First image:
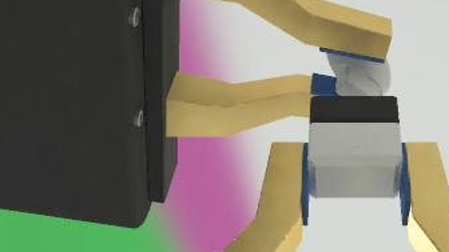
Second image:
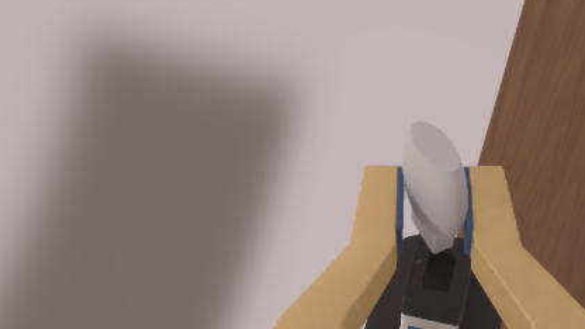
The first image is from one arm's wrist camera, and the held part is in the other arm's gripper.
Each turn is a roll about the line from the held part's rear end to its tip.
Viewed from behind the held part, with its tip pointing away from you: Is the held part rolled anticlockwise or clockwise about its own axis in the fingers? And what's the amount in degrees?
anticlockwise, 27°
